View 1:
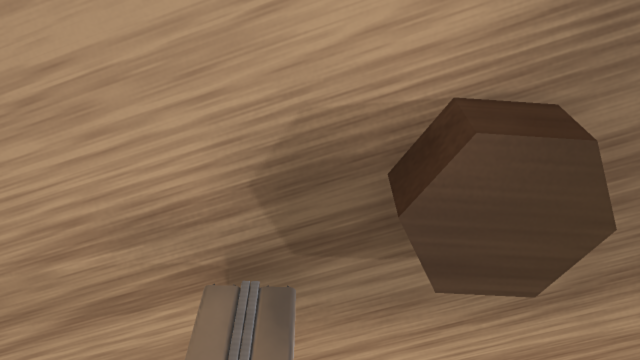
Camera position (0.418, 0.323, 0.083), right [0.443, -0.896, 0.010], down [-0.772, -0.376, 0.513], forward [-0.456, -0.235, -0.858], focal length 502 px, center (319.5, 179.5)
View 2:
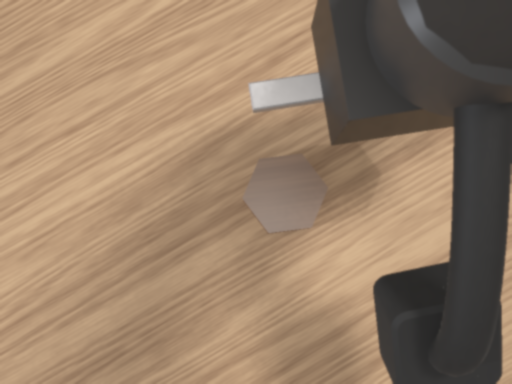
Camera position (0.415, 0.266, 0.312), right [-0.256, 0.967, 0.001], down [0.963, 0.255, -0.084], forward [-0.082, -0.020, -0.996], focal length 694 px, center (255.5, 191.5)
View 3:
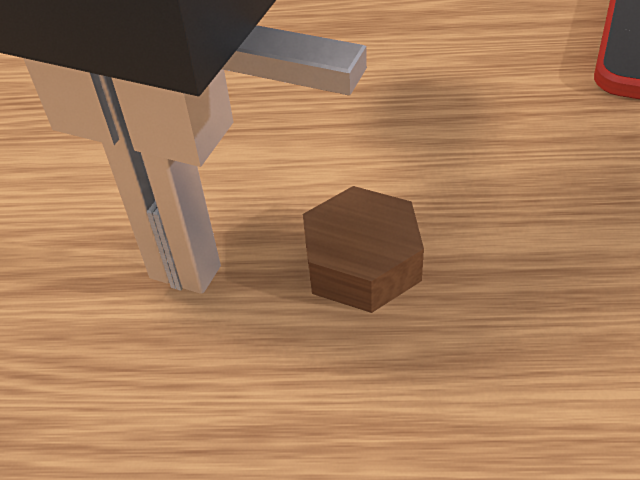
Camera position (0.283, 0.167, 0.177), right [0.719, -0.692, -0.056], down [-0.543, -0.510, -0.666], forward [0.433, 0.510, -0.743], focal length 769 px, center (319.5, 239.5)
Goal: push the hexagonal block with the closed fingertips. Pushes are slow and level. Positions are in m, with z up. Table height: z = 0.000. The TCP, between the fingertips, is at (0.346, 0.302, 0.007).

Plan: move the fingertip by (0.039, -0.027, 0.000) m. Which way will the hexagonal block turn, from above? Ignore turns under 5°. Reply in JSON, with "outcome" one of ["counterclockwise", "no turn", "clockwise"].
{"outcome": "no turn"}
